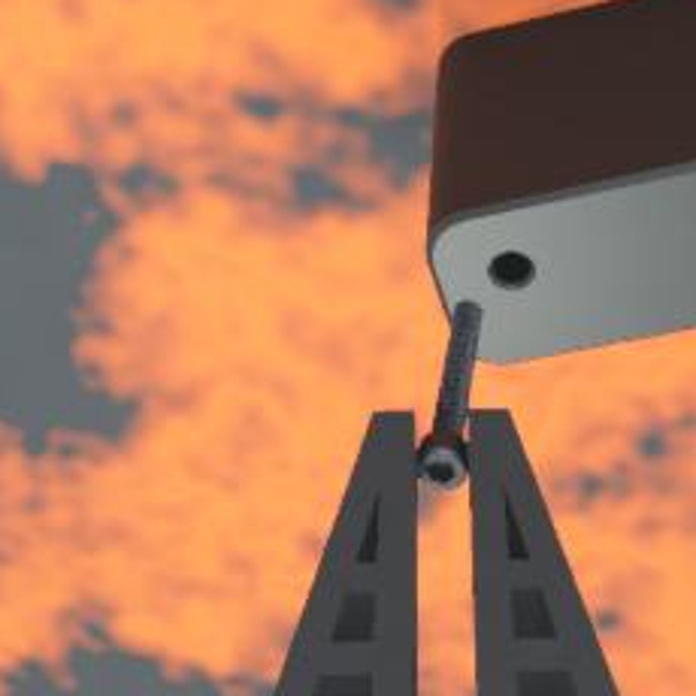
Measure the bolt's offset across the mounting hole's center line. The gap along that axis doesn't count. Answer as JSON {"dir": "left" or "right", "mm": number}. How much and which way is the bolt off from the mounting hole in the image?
{"dir": "left", "mm": 5}

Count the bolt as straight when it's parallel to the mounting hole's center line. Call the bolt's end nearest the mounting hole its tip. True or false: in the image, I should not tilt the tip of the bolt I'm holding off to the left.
False

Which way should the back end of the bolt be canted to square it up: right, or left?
It should be canted right.

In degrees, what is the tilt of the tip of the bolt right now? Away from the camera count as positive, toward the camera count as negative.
+2°

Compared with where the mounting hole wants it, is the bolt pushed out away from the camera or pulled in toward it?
Pulled in

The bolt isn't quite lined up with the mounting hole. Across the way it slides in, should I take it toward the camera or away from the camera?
away
